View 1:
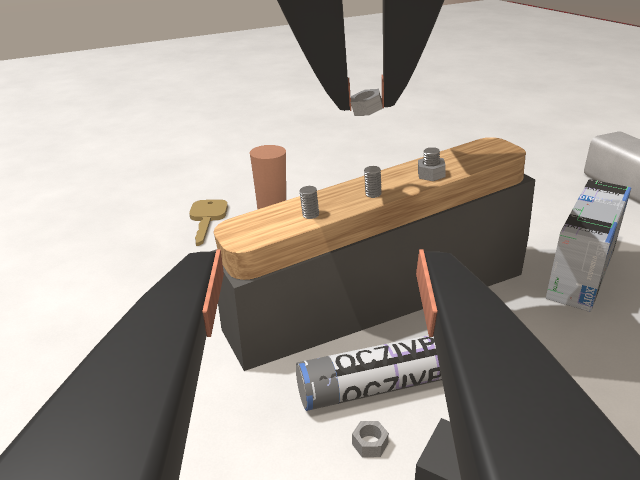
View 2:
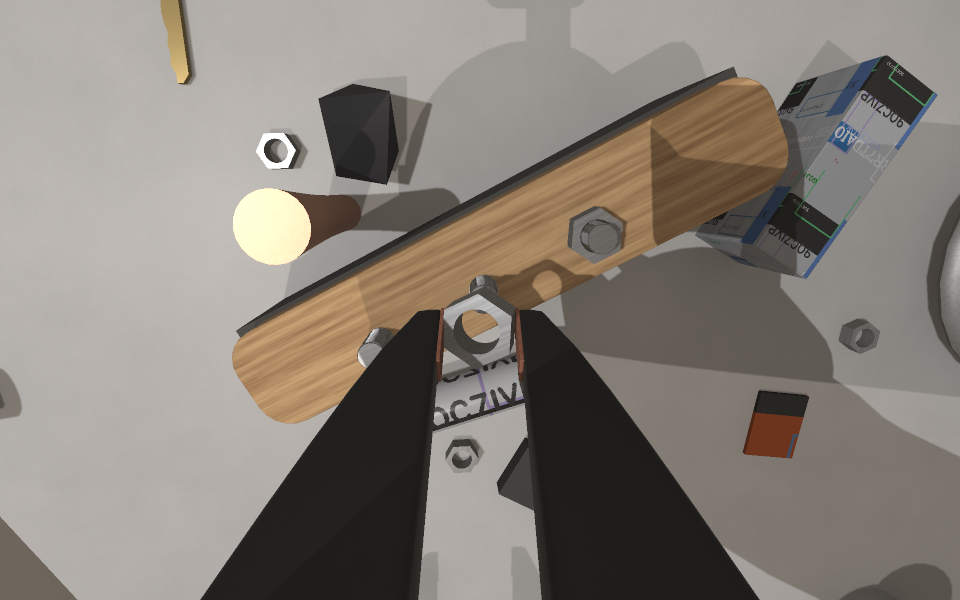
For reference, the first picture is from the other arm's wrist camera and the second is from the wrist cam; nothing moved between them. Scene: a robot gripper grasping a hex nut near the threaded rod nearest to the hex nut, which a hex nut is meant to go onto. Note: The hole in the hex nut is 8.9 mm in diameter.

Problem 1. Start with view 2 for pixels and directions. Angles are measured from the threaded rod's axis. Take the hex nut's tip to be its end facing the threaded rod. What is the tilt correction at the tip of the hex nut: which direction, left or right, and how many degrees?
Left, 11°
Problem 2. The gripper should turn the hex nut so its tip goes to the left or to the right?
So the tip goes to the left.
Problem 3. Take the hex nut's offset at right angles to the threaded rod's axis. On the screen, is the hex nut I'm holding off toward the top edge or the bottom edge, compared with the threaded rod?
top
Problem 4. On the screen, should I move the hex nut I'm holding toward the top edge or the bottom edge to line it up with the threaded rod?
bottom
